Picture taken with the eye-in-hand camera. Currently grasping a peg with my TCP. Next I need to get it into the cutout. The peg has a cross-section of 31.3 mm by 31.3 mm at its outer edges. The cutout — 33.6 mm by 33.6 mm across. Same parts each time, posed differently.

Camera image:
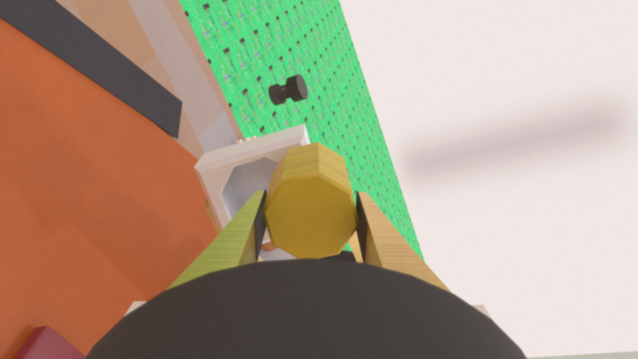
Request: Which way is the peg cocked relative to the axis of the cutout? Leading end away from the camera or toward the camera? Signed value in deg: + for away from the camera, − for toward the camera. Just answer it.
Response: 1
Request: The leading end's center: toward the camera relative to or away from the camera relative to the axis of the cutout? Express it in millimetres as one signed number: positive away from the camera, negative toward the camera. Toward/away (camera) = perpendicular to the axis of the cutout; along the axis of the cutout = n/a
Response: -11.8
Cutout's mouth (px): [262, 197]
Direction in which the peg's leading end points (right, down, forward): [-0.01, -0.32, 0.95]

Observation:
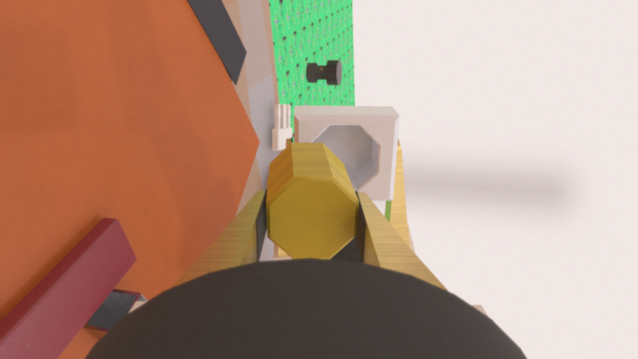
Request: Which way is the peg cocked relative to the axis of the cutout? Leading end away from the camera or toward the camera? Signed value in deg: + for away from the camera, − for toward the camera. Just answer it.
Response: 0
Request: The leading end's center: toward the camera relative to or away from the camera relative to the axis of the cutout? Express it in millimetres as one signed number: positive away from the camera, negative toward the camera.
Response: -2.8
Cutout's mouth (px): [343, 159]
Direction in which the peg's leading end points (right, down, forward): [-0.08, -0.35, 0.93]

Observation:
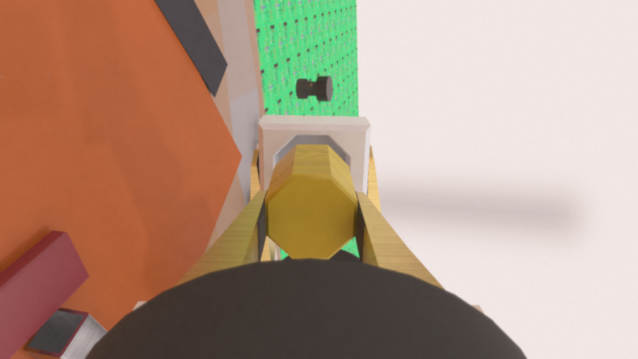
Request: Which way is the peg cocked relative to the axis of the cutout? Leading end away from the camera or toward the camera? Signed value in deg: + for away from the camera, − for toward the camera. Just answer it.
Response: 0
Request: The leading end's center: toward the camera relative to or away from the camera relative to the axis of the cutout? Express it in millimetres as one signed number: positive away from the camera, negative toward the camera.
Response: 0.0
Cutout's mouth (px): [311, 171]
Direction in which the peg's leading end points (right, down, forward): [-0.01, -0.32, 0.95]

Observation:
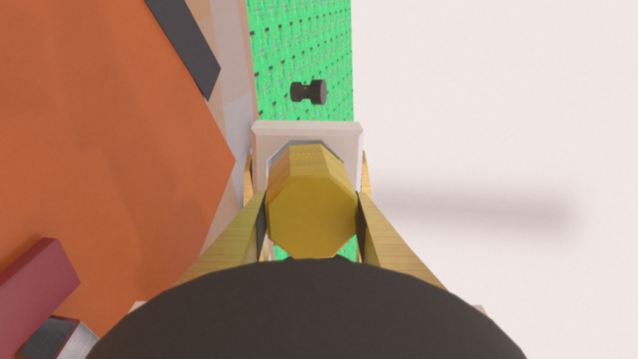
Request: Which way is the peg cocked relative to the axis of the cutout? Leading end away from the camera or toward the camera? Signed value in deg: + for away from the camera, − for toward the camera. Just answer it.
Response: 0
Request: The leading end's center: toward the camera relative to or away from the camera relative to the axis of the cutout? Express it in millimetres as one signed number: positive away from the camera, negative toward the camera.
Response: -2.1
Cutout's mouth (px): [304, 176]
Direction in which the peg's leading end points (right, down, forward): [-0.07, -0.32, 0.95]

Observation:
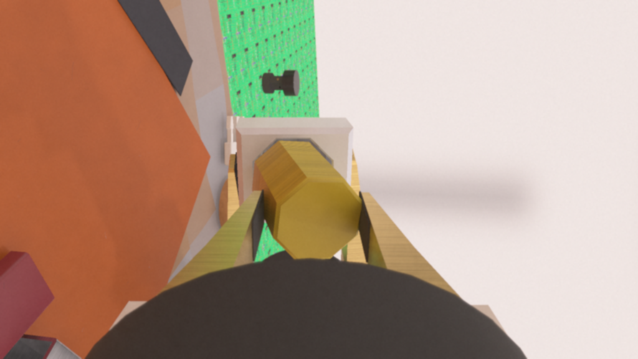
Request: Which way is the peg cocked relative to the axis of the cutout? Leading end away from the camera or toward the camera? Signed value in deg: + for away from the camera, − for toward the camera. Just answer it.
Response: -4
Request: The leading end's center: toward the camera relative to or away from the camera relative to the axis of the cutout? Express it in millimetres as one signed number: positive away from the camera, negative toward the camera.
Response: -2.2
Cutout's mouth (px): [293, 176]
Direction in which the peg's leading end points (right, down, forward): [-0.31, -0.37, 0.88]

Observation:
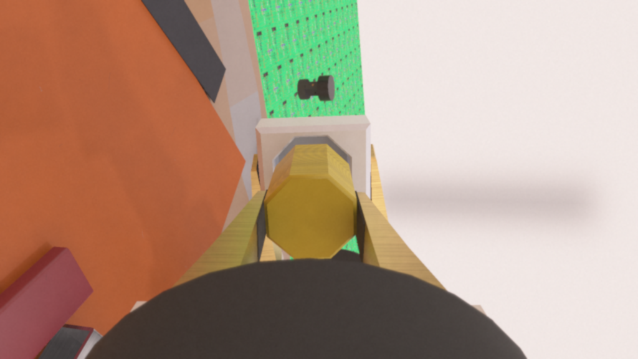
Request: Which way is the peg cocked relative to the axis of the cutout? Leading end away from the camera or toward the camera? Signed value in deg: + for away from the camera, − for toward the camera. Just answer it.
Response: 0
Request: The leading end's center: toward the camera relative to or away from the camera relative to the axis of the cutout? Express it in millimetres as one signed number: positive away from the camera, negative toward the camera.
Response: 0.2
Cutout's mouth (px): [312, 174]
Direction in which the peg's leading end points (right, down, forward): [0.00, -0.32, 0.95]

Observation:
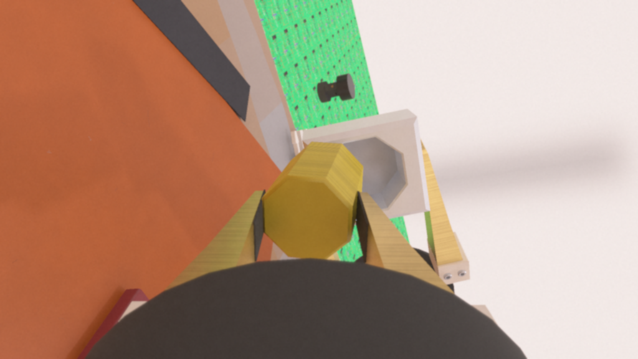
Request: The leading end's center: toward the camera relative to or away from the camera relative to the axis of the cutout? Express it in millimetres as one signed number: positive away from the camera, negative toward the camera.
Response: -5.3
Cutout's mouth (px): [366, 177]
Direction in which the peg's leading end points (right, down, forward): [0.18, -0.35, 0.92]

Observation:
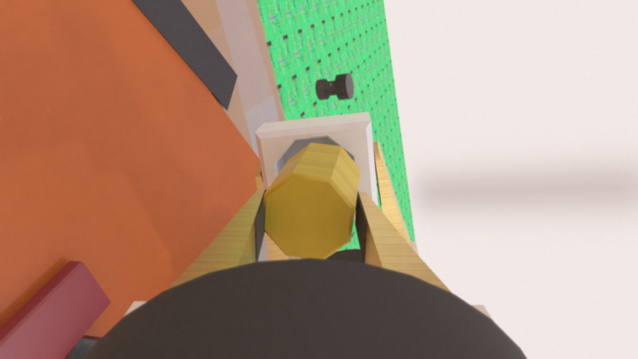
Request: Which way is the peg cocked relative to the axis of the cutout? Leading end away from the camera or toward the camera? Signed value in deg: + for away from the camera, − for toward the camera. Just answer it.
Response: -1
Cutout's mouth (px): [315, 176]
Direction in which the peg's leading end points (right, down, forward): [0.13, -0.32, 0.94]
